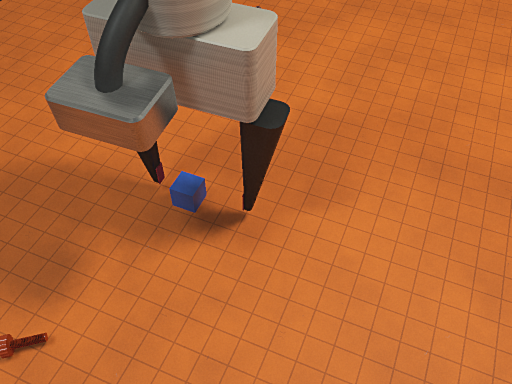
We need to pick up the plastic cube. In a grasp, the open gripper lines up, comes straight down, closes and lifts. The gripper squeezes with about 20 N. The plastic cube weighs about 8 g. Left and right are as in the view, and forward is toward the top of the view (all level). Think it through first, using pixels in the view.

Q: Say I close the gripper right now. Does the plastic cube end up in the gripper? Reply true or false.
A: Open fingertips: (162, 180) and (244, 206)
Their height above the table: 1.1 cm
Way in: clear.
The fingers overlap it by 0.9 cm from their tips.
Width at the pads: 2.0 cm
Once gripped, the pads press on it head-on.
Weight: about 8 g
Center of mass: (188, 191), 0.2 cm horizontally from the middle of where it's gripped
The pads can hold that.
Answer: true
